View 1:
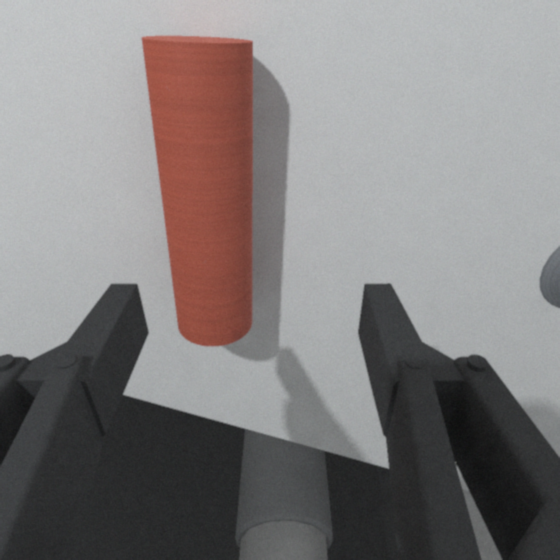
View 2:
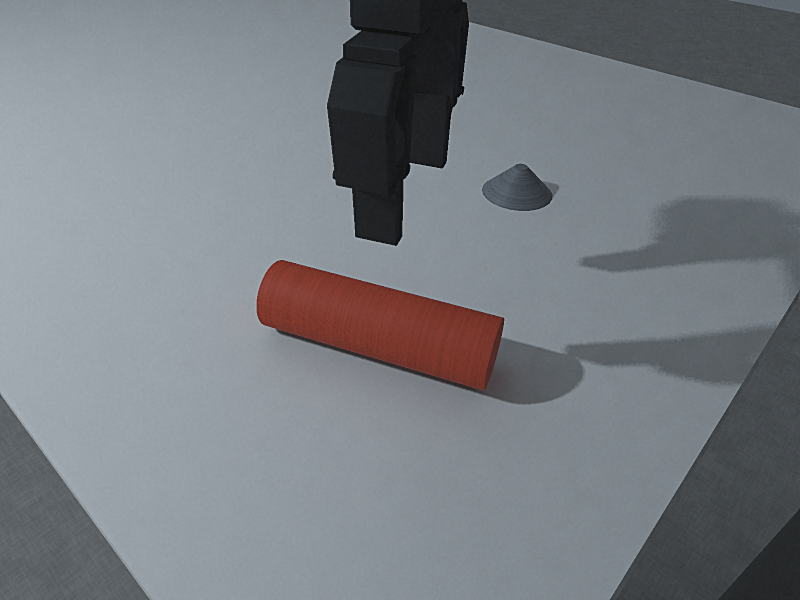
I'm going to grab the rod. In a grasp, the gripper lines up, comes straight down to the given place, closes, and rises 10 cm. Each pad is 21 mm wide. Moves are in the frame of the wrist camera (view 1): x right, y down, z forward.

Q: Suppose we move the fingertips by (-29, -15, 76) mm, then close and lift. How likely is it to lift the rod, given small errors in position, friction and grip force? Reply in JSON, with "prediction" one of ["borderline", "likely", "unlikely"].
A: {"prediction": "likely"}

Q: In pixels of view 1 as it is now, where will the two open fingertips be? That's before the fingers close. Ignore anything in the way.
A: (136, 271) and (276, 271)
